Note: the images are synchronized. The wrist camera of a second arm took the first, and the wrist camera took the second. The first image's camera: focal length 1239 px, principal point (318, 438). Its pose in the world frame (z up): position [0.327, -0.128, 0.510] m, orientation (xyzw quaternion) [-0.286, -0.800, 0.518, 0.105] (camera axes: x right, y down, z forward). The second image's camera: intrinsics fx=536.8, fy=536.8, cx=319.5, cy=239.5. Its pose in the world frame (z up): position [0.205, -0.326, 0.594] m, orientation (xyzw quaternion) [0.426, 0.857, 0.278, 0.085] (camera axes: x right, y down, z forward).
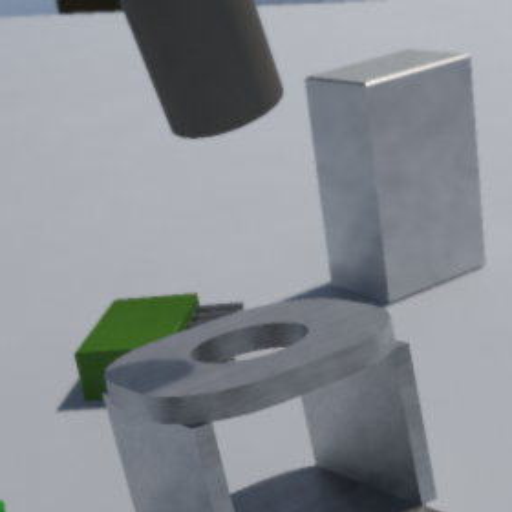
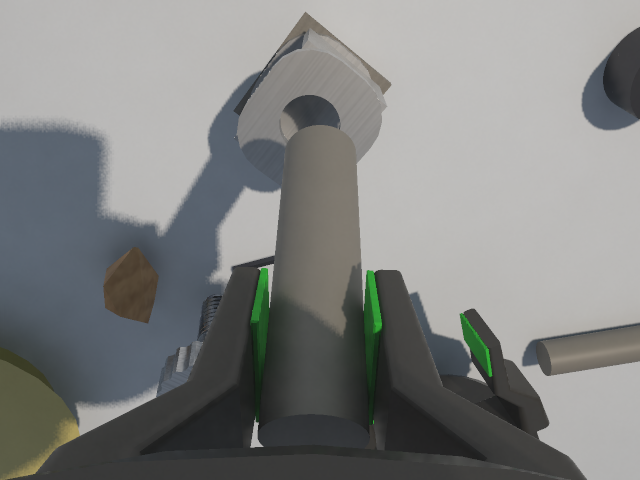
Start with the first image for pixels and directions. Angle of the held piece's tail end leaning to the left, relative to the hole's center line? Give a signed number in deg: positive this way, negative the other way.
8
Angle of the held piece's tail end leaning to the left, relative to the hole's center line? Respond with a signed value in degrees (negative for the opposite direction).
8
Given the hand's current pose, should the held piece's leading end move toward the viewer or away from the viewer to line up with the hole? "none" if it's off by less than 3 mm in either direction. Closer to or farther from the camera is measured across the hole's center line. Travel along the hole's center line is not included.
none
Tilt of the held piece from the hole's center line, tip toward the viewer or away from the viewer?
away
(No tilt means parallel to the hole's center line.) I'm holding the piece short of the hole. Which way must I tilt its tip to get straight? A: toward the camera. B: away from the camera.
A
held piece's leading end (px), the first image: (226, 108)
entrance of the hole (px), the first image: (249, 341)
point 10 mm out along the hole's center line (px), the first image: (234, 277)
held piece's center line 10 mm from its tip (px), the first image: (202, 41)
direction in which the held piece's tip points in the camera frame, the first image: [0.29, 0.75, 0.59]
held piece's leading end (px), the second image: (320, 154)
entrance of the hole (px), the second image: (309, 125)
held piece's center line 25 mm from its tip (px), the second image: (318, 230)
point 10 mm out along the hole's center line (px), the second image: (309, 136)
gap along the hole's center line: 33.6 mm
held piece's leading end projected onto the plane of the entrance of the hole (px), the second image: (321, 115)
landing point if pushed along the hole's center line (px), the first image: (276, 333)
